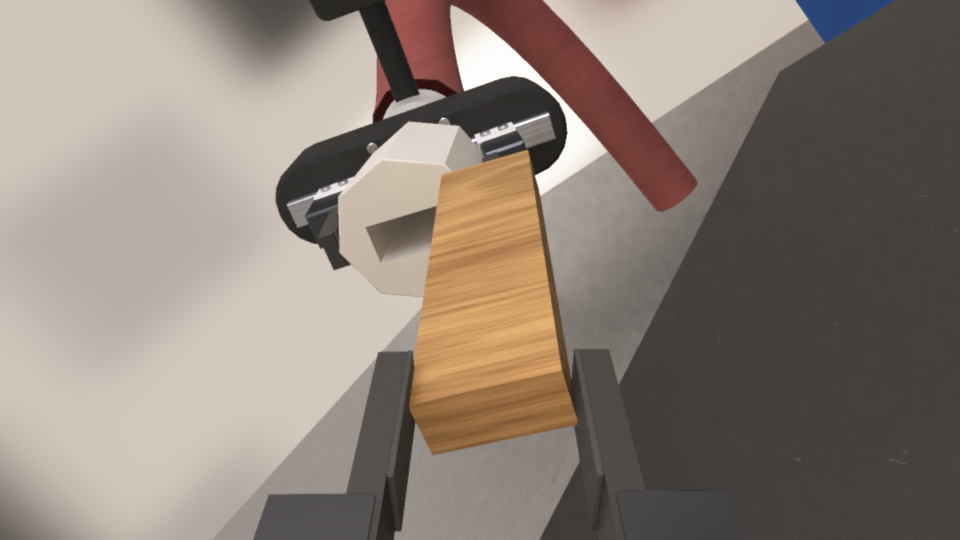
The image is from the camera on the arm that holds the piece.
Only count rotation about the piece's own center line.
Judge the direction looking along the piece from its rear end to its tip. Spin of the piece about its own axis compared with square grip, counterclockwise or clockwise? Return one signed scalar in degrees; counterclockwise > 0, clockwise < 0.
16
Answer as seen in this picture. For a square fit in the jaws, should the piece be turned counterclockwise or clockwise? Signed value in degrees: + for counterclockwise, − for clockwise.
-16
